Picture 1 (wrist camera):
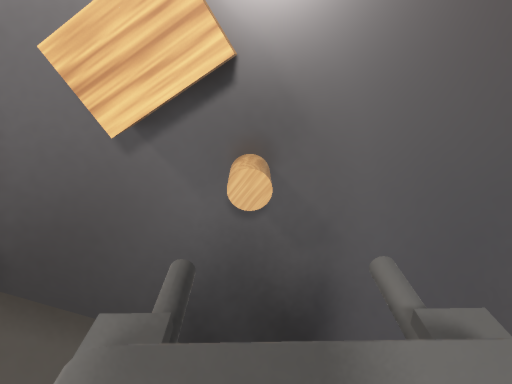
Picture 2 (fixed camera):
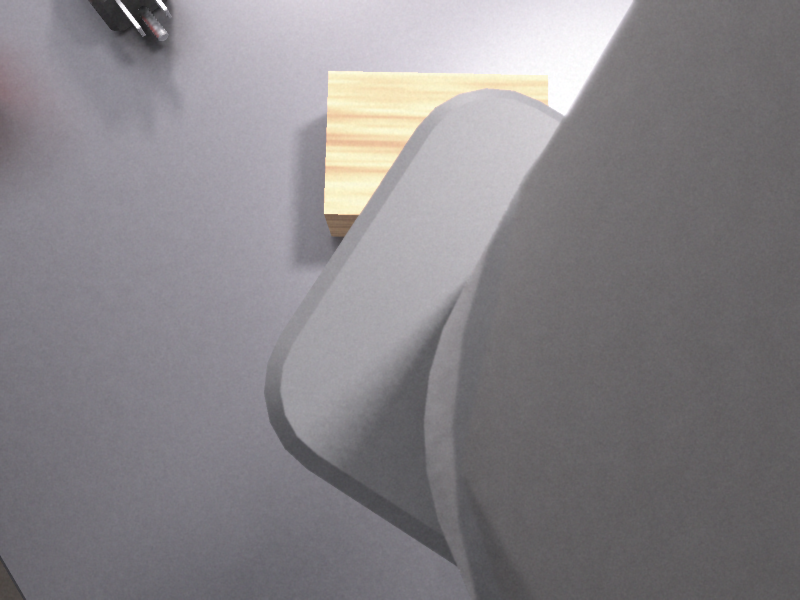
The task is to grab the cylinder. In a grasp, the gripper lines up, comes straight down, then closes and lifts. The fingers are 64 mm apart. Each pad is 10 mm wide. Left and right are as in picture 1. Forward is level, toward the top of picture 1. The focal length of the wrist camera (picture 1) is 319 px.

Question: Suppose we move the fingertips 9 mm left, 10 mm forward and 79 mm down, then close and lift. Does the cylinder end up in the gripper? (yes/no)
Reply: no
